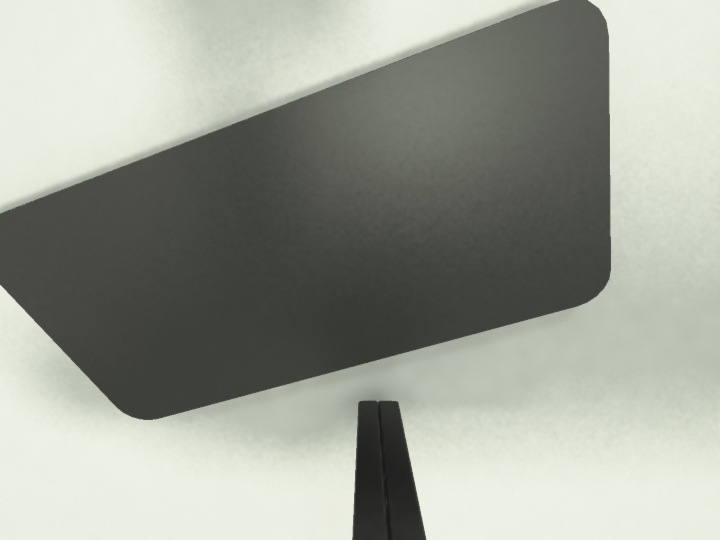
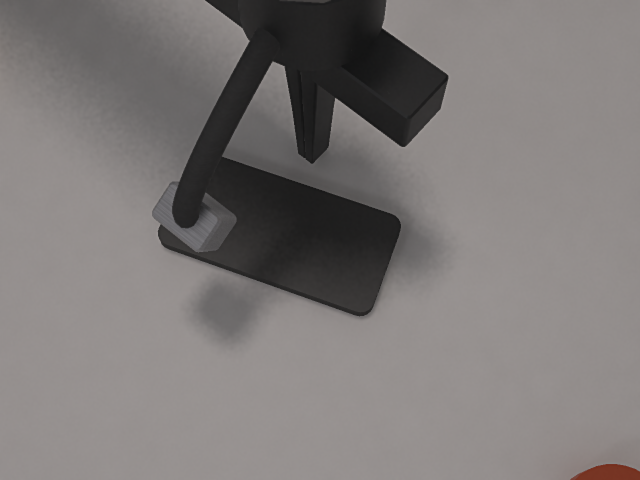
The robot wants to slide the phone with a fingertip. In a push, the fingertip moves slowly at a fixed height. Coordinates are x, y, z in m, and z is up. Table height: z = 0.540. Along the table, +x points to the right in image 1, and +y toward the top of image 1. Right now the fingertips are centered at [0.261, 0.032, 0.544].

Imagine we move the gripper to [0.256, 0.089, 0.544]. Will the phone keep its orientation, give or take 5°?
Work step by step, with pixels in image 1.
The push goes from [376, 415] to [363, 256].
In image 1, it goes mostly up.
The center of mass is at [304, 259].
The push's line passes right of the center of mass.
Pushing up, right of the center of mass, turns it counterclockwise.
Answer: No

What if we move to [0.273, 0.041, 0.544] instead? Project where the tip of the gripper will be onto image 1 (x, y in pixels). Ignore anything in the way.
[417, 394]

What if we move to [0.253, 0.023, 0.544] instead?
[353, 433]
